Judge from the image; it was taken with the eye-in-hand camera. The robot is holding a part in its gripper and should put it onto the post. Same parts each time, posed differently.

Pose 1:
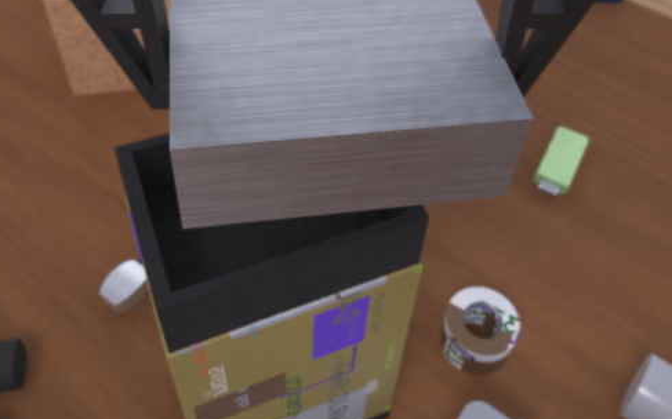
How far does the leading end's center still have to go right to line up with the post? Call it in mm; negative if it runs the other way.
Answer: -13.6
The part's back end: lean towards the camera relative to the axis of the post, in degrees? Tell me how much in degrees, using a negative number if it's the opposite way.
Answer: -1
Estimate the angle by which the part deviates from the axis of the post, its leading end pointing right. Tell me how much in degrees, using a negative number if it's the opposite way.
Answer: -1
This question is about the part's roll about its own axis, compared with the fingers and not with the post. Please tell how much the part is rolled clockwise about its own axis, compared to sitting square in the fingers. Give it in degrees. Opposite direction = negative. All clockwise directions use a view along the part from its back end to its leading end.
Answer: -9
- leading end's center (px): x=330, y=123
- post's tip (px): x=266, y=181

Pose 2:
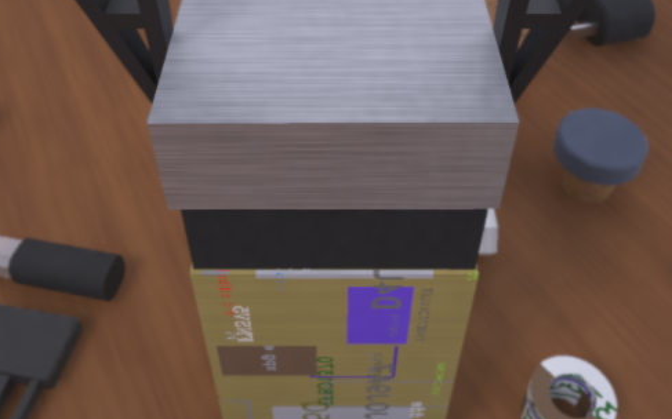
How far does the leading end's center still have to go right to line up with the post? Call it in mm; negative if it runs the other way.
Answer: 0.2
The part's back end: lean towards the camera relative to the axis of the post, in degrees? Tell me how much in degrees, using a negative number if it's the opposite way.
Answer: 0
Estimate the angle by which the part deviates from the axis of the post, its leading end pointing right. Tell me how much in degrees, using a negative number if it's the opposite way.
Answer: 0
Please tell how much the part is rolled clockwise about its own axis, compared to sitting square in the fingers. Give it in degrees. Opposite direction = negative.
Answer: 0
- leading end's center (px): x=333, y=124
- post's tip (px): x=334, y=132

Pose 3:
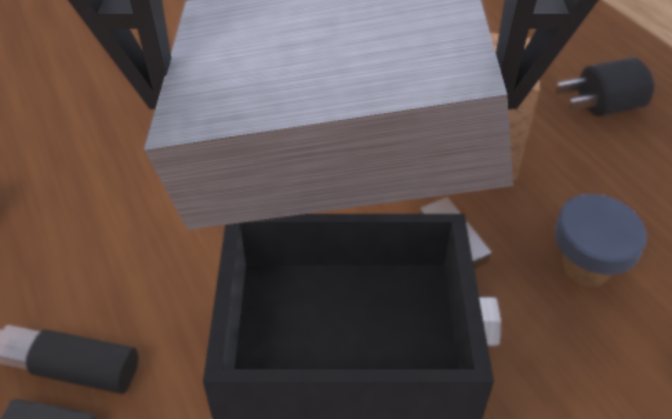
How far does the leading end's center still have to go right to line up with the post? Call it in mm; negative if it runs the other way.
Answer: 1.2
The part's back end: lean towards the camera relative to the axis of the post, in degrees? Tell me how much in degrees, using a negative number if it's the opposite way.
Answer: 0
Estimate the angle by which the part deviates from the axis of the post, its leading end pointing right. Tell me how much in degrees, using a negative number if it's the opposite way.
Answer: 12
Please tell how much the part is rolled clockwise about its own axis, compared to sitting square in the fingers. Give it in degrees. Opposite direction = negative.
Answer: 0
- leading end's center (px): x=344, y=124
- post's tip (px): x=346, y=289

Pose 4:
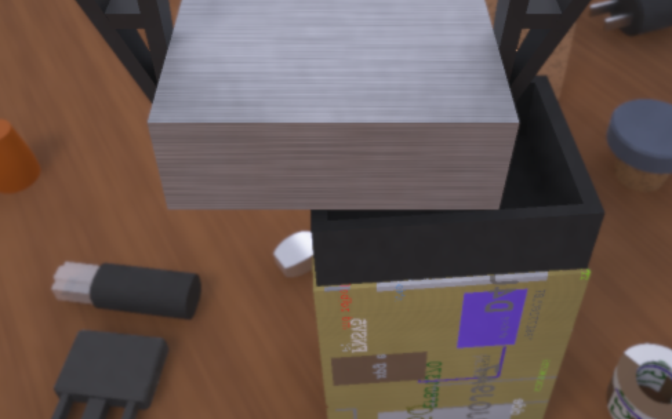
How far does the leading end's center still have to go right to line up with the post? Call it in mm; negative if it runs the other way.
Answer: 22.9
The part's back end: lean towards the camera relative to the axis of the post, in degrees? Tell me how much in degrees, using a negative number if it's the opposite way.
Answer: 0
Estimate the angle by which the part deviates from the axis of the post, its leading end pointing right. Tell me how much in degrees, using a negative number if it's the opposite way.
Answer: -3
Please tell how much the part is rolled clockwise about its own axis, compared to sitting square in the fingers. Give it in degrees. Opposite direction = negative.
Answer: 0
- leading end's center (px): x=333, y=124
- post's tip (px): x=440, y=145

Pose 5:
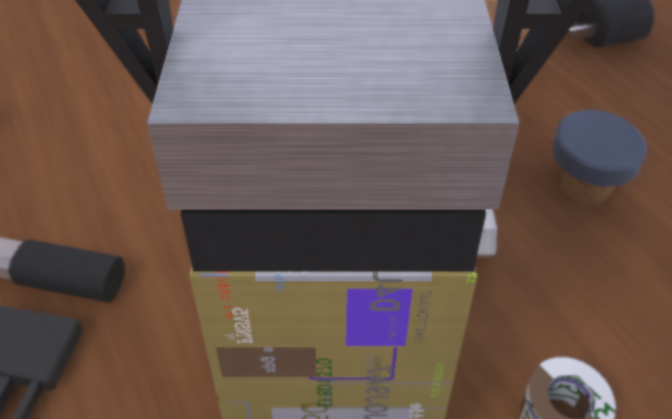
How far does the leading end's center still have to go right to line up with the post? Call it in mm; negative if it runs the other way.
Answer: 0.0
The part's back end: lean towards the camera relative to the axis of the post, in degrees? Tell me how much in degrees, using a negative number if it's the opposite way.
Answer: 0
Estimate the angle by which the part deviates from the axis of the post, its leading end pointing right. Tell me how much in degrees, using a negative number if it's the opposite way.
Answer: 0
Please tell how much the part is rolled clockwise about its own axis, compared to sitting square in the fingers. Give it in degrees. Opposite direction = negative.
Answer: 0
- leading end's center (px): x=333, y=124
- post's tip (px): x=333, y=135

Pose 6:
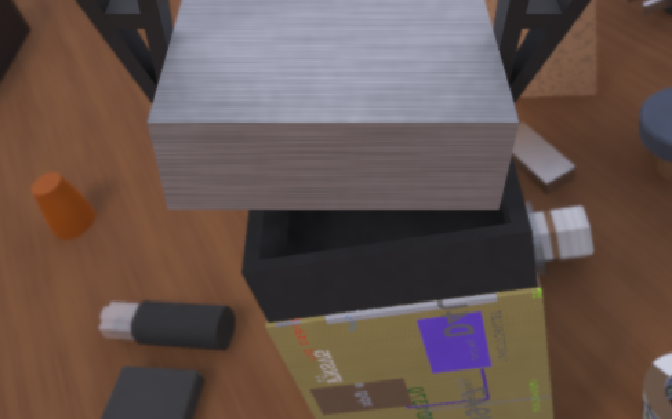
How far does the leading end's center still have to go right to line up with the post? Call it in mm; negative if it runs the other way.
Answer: 5.9
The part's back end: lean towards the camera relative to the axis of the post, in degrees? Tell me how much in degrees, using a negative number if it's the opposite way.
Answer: 4
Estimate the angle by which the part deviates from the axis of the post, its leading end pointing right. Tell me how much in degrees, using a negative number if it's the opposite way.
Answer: -13
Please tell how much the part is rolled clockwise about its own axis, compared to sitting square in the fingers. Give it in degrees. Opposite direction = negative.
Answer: 0
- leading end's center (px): x=333, y=124
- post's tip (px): x=377, y=173

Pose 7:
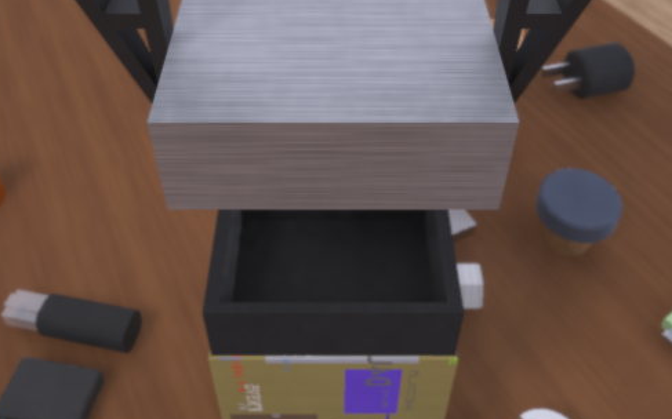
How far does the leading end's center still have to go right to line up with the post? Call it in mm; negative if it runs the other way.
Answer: 0.0
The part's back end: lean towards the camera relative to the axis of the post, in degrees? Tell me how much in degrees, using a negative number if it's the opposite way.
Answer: 0
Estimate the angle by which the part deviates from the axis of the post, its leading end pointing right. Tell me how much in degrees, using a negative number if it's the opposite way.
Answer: 0
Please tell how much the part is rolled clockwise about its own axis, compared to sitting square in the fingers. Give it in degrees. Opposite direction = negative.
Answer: 0
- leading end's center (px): x=333, y=124
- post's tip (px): x=333, y=235

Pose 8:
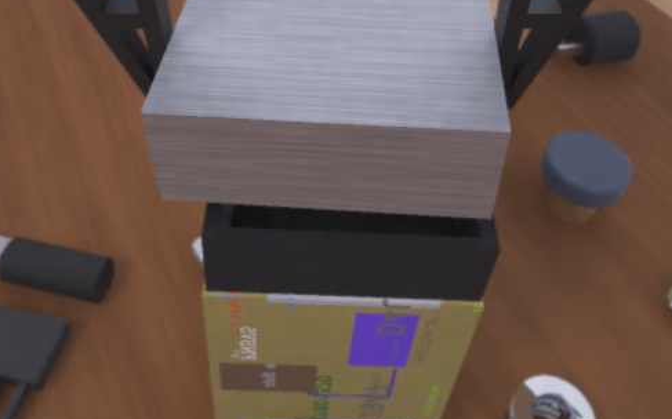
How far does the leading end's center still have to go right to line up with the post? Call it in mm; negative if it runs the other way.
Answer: 4.4
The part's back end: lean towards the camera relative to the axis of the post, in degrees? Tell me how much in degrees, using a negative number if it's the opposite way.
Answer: -1
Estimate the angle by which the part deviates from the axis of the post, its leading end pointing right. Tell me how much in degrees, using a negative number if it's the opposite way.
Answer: 4
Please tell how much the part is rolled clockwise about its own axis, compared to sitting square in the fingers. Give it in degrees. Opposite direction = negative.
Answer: 4
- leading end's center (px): x=333, y=124
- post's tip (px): x=350, y=161
